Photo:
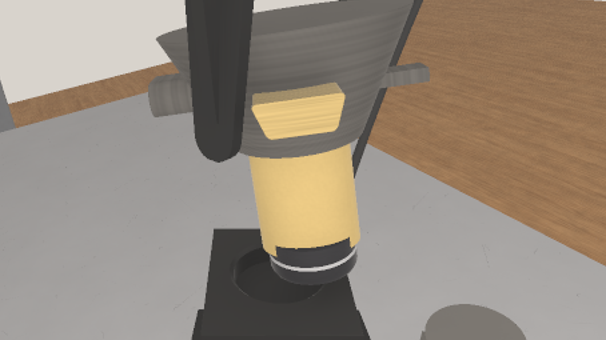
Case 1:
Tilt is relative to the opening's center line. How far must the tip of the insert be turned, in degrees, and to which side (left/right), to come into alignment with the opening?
8 degrees, left
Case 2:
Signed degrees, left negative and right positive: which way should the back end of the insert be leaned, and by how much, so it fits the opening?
+8°
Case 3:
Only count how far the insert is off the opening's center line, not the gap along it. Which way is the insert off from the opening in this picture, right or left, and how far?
Right, 9 mm
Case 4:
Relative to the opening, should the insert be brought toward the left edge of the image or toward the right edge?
It should be brought toward the left edge.
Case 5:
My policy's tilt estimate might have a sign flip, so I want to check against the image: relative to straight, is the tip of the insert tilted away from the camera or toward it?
The tip is tilted toward the camera.
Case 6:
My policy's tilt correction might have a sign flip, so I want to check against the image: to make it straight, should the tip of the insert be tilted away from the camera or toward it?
The tip should be tilted away from the camera.
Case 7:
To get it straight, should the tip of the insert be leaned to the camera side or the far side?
Lean it 5° to the far side.
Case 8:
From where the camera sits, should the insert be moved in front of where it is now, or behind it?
behind
